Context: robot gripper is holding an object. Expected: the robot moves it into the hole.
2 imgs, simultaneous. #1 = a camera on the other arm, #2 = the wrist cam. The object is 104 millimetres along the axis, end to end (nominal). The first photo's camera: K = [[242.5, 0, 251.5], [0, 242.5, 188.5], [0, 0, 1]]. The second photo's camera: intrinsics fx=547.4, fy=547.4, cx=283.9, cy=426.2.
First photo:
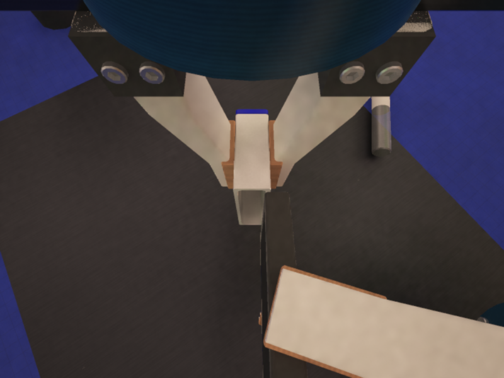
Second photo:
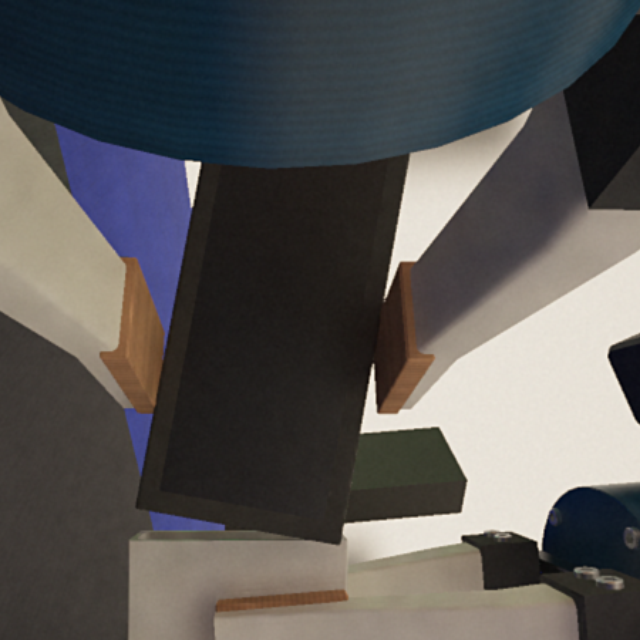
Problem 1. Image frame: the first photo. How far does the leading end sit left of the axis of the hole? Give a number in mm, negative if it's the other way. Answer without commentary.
-10

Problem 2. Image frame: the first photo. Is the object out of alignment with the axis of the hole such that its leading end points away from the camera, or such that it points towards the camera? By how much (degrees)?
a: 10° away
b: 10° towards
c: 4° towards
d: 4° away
a

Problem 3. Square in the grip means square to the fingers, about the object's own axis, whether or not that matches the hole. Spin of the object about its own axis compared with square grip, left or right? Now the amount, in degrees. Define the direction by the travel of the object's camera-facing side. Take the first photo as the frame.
right, 1°

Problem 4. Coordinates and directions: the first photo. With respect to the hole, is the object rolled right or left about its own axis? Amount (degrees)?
right, 1°
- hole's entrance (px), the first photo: (251, 210)
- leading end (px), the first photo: (272, 218)
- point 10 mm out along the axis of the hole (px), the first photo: (251, 230)
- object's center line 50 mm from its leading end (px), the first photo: (278, 339)
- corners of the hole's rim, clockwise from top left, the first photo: (236, 190), (267, 190), (262, 224), (241, 224)
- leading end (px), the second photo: (239, 524)
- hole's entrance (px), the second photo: (240, 535)
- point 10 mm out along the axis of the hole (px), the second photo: (240, 495)
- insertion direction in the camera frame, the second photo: [0.00, 1.00, -0.02]
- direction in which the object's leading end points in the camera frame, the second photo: [-0.18, 0.98, -0.03]
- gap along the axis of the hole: 4 mm
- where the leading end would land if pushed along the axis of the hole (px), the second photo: (239, 542)
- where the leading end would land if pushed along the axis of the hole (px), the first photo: (272, 210)

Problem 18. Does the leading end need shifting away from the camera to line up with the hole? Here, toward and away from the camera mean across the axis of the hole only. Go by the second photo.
yes

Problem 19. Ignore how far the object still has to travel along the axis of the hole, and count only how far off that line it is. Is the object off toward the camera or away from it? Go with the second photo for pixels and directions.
toward
